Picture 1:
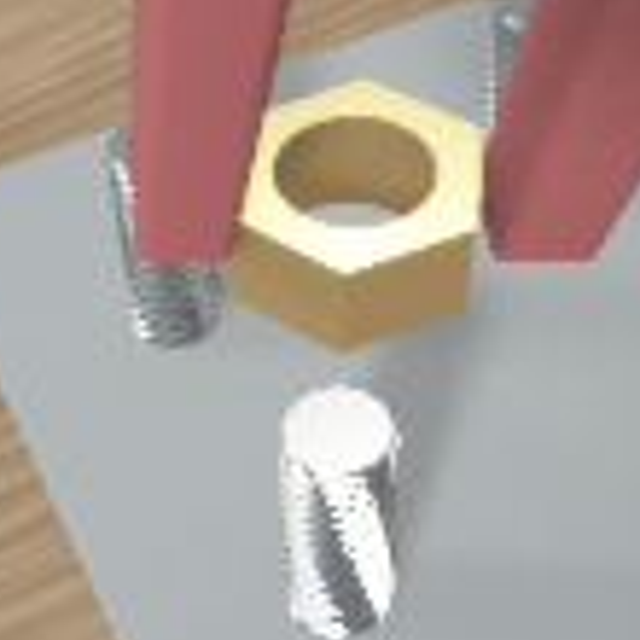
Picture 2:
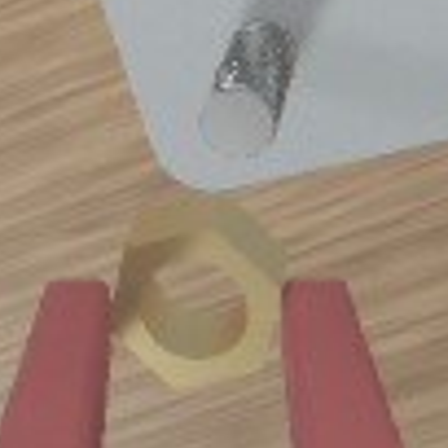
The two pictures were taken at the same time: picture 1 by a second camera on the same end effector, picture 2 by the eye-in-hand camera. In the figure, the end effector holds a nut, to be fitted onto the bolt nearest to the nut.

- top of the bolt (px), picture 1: [337, 429]
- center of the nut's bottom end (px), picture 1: [349, 258]
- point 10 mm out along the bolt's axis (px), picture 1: [336, 352]
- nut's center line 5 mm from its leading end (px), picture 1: [352, 208]
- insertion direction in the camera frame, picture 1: [0.18, 0.62, 0.77]
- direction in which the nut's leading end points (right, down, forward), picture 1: [0.14, 0.62, 0.77]
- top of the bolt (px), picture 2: [237, 123]
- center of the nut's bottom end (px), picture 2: [204, 266]
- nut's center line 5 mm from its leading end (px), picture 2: [197, 291]
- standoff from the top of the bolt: 26 mm
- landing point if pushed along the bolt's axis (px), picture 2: [238, 160]
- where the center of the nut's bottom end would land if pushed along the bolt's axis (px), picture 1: [348, 476]
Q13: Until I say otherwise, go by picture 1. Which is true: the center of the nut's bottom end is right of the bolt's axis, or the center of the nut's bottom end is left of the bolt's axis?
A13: right
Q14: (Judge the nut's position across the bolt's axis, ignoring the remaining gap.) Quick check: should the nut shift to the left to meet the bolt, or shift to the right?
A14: It should shift to the left.
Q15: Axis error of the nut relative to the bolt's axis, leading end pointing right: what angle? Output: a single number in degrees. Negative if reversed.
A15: -2
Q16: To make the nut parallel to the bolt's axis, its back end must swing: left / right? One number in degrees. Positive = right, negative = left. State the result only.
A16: -2
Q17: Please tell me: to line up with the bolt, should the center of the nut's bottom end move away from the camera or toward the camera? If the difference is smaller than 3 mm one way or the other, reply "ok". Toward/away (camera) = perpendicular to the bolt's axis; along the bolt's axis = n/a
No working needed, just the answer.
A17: away
